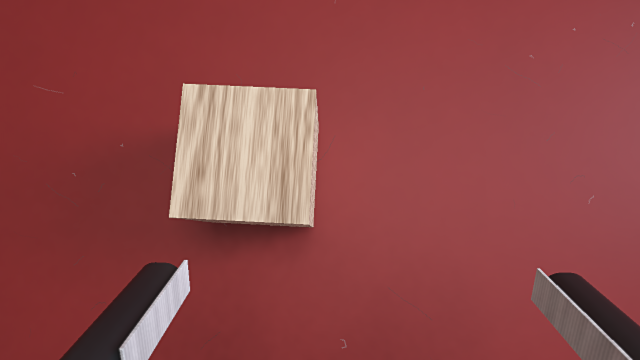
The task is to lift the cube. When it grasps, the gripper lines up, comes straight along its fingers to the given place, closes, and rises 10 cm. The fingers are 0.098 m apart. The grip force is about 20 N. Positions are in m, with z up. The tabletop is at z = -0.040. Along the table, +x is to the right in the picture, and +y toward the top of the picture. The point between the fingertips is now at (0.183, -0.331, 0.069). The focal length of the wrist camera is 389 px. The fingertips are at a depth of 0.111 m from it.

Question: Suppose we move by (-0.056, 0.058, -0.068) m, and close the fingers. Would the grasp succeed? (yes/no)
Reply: yes

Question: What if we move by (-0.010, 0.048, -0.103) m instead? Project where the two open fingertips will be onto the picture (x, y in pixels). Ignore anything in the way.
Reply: (239, 169) and (413, 173)

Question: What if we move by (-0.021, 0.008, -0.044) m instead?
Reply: (177, 242) and (421, 248)

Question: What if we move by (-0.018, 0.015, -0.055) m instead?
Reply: (192, 226) and (420, 231)

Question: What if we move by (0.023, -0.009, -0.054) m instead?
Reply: (287, 284) and (522, 290)

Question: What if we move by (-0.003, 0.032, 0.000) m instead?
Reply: (185, 166) and (516, 173)

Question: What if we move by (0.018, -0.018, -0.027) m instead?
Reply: (264, 322) and (549, 329)

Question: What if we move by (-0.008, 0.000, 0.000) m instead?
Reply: (160, 275) and (504, 283)
